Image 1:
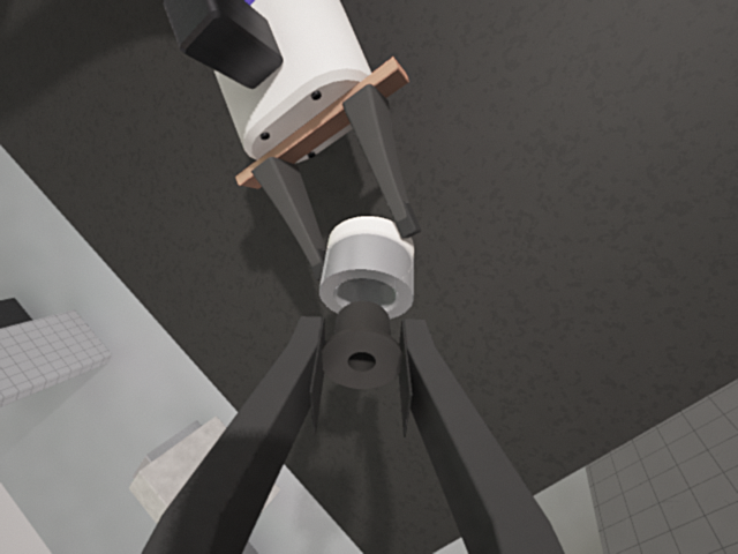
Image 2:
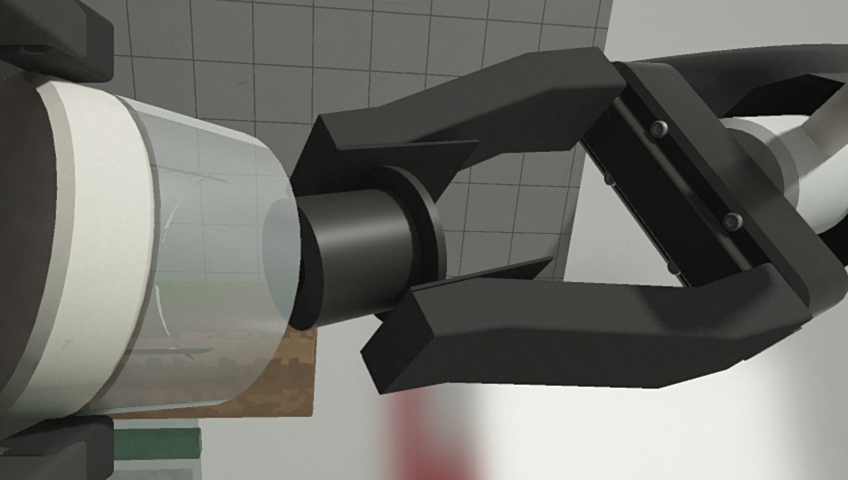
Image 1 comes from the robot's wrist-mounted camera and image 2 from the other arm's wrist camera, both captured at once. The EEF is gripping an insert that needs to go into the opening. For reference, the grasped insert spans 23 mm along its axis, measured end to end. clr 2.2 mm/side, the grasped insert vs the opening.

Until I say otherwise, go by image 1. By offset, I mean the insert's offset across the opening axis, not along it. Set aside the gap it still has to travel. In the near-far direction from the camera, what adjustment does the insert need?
Move it farther from the camera.
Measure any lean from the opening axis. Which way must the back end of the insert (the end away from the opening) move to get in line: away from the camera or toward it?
Away from the camera
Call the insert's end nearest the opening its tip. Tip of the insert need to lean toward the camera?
Yes
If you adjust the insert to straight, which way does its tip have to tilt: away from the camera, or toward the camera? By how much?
Toward the camera, 20 degrees
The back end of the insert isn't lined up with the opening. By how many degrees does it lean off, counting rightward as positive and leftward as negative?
+3°
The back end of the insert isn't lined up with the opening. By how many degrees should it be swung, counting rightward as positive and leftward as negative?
-3°
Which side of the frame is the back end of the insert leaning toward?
Right
